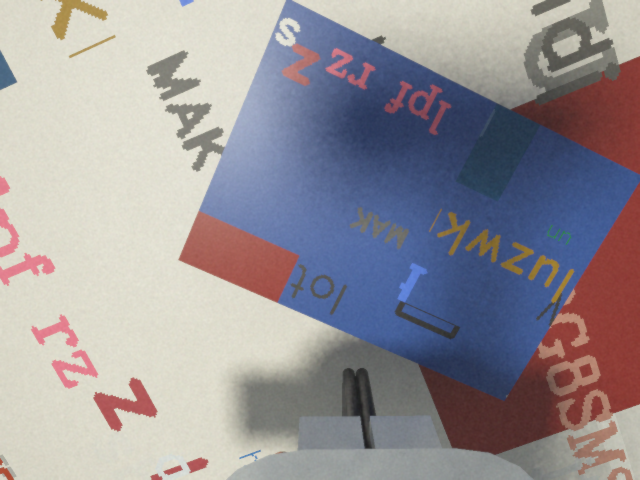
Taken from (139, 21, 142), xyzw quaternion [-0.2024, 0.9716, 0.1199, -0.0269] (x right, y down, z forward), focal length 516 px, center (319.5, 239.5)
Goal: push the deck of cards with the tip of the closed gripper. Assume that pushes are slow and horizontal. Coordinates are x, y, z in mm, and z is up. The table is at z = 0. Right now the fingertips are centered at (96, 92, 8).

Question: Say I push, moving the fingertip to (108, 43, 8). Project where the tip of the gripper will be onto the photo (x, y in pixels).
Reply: (391, 235)

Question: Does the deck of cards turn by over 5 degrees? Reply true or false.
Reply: false
